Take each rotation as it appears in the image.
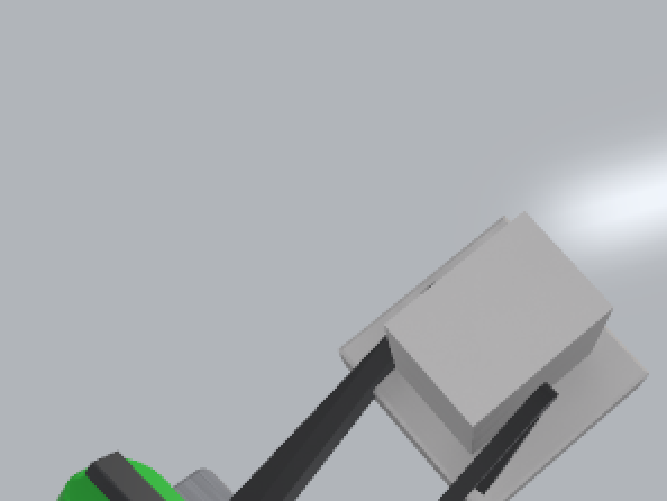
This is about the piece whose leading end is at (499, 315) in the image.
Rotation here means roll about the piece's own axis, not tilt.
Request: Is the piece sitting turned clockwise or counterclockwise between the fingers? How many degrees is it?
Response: 5° clockwise
